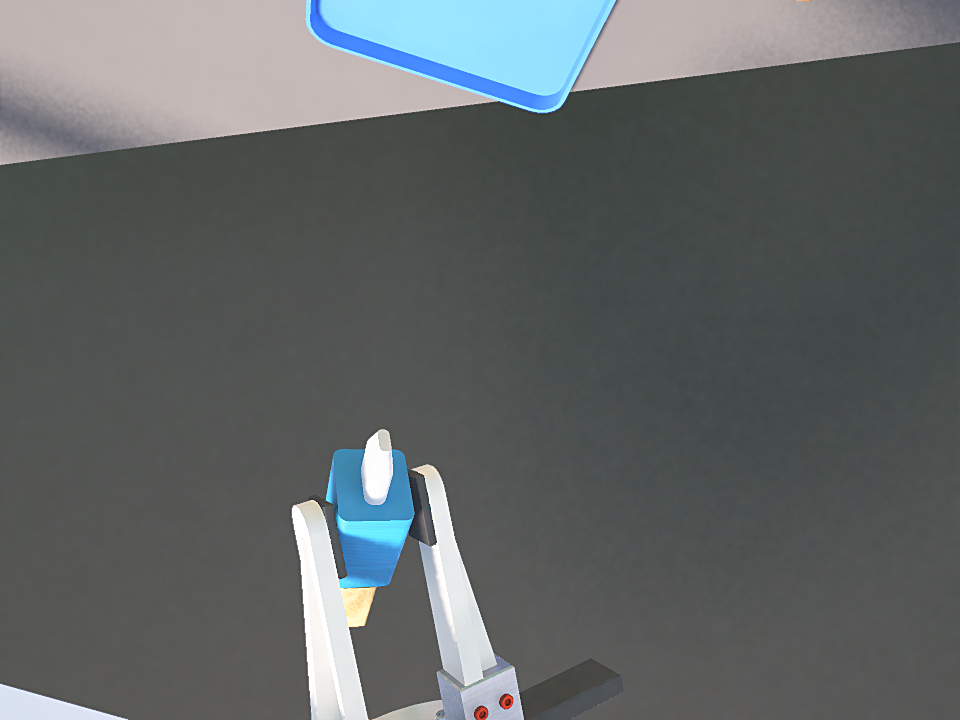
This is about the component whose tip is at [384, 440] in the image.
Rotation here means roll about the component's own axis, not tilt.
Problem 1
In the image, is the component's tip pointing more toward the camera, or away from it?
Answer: toward

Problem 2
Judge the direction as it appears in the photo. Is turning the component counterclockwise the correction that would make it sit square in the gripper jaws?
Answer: yes

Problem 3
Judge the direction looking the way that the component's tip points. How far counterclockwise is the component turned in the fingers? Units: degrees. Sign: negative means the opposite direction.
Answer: +18
